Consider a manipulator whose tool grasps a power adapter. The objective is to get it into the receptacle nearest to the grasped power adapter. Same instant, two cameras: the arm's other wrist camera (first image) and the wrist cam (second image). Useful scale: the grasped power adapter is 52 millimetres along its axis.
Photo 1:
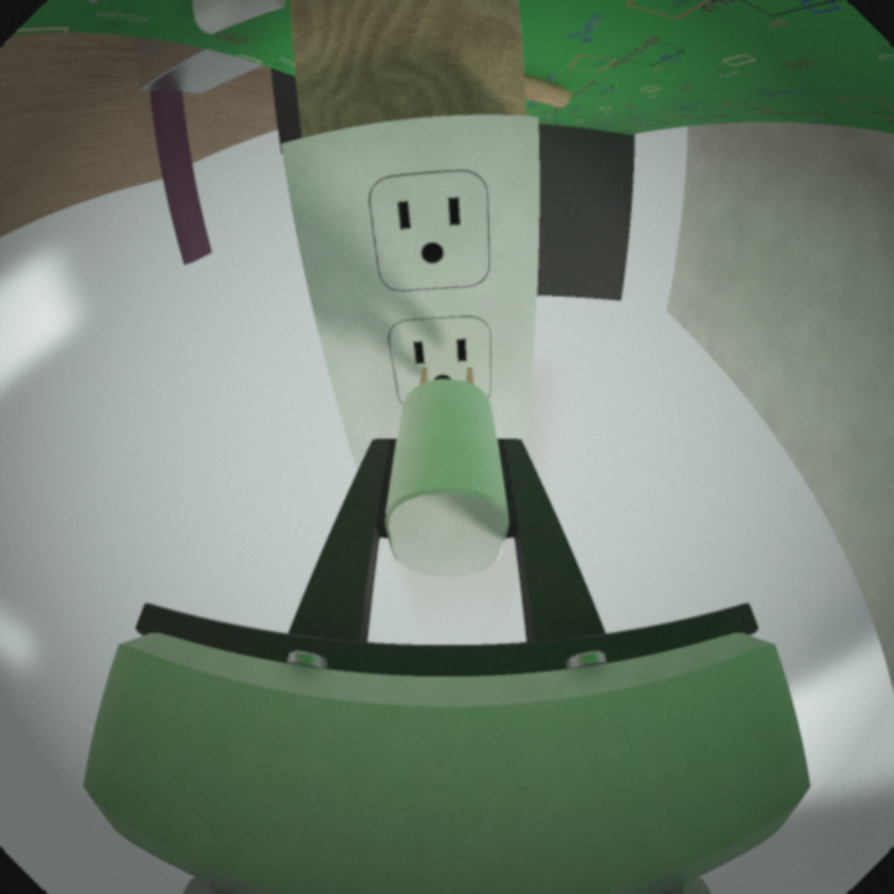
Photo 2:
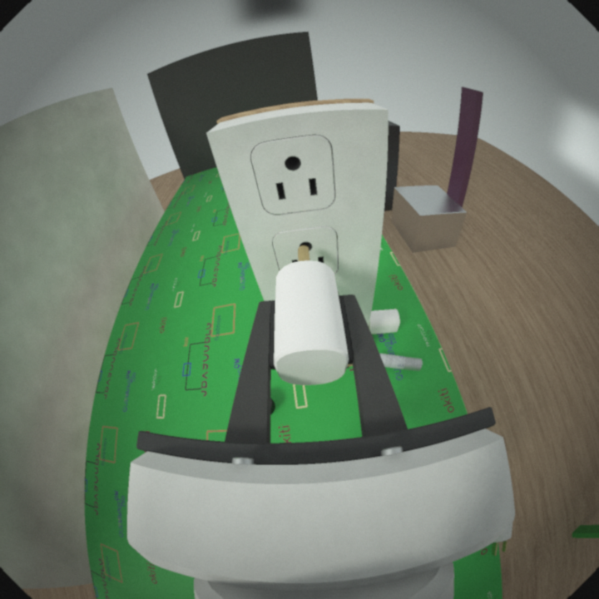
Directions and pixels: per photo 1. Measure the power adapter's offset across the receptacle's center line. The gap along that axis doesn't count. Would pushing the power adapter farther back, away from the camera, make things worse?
Yes
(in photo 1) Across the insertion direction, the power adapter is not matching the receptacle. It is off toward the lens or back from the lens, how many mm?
Back from the lens, 4.5 mm.
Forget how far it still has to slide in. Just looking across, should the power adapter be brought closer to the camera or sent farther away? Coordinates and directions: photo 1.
closer
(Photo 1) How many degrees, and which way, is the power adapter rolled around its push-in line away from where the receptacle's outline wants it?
4° clockwise.
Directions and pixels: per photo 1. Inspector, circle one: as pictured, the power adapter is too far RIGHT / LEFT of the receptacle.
Right
